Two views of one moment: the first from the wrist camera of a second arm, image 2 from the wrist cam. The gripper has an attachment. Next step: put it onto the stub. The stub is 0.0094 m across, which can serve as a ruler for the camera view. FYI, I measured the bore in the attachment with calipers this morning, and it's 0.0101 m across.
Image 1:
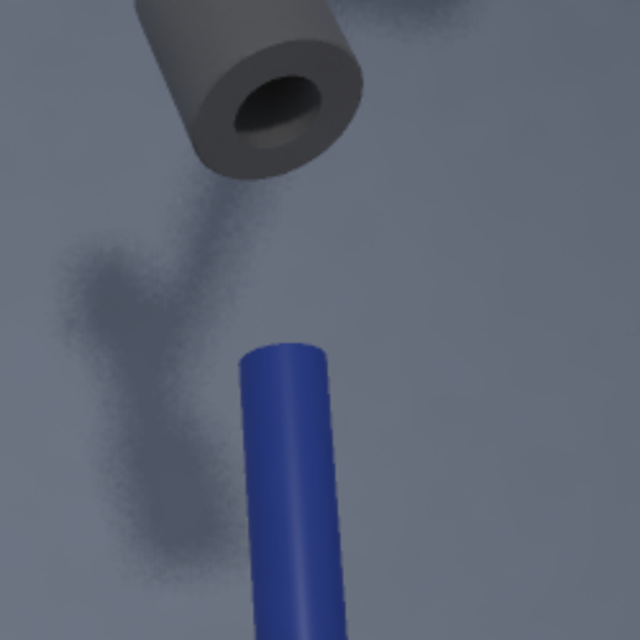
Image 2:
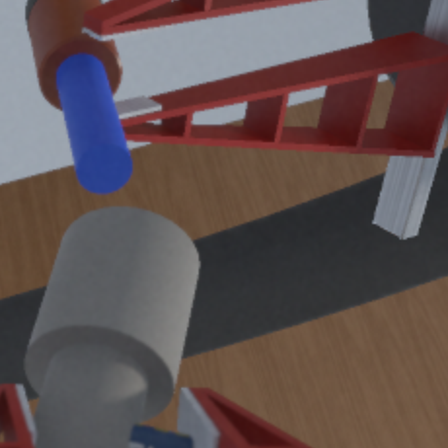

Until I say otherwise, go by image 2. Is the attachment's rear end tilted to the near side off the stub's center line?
no
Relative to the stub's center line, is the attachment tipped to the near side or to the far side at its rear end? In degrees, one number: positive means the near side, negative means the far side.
-7
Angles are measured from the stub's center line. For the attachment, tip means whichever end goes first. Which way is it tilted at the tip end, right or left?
right
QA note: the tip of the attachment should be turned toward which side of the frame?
Left
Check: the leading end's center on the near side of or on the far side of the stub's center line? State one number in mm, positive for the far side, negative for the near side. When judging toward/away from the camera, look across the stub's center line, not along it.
-1
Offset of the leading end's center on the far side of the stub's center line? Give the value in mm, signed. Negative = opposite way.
-1
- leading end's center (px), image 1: [278, 113]
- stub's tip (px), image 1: [282, 360]
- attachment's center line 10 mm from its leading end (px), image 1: [250, 54]
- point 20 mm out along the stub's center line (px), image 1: [271, 191]
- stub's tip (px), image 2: [104, 169]
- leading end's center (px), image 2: [129, 257]
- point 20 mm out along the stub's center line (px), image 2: [120, 231]
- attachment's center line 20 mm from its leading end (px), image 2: [102, 358]
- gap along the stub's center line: 30 mm
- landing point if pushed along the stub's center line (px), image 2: [104, 161]
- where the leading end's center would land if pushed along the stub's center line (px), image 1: [295, 361]
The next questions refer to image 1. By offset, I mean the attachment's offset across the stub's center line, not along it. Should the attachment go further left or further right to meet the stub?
left
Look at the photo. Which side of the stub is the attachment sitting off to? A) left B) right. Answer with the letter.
B
